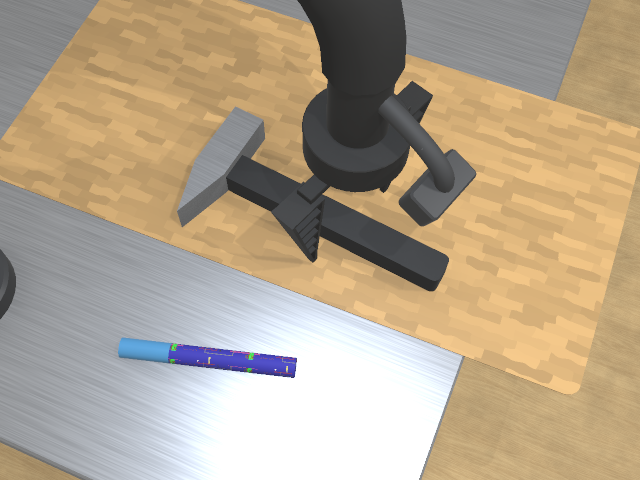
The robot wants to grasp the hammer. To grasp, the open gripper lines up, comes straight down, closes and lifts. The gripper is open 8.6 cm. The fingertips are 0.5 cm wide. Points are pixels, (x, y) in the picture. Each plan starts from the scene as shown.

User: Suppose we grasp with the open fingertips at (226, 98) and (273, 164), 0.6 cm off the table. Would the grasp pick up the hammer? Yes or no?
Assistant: No

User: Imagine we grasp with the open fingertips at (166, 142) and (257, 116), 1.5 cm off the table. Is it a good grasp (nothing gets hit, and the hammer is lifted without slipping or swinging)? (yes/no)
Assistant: no
